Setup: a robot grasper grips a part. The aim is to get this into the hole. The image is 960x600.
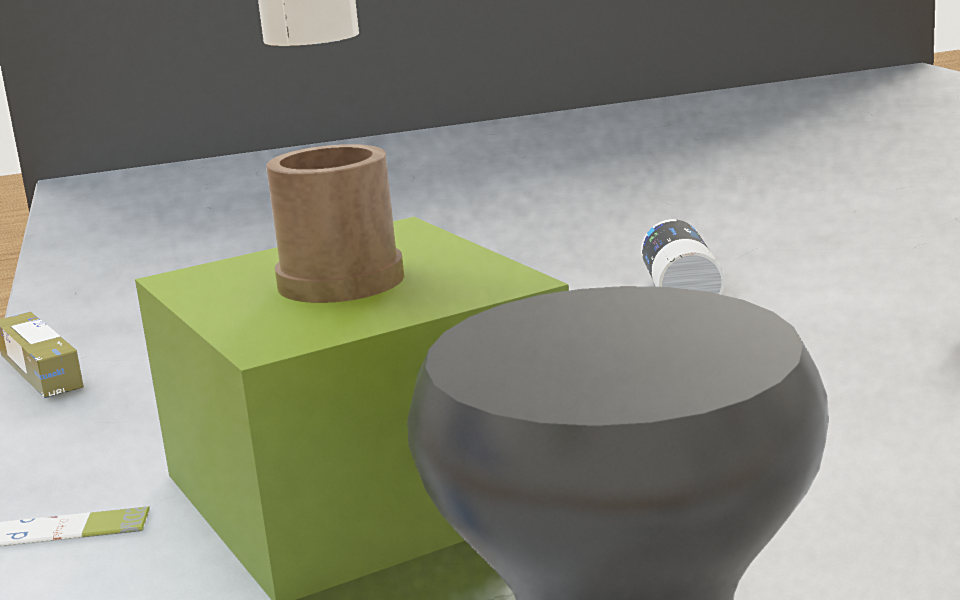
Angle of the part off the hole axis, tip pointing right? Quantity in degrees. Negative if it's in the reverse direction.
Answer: 0
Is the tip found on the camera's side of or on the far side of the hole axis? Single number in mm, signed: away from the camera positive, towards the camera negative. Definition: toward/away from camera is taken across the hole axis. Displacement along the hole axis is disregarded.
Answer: 0
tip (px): [311, 38]
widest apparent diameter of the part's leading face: 95 px
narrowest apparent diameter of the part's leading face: 13 px
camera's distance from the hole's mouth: 48.8 cm
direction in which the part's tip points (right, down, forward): [0.08, 0.94, 0.33]
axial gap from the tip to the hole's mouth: 43 mm
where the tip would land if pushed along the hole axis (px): [326, 158]
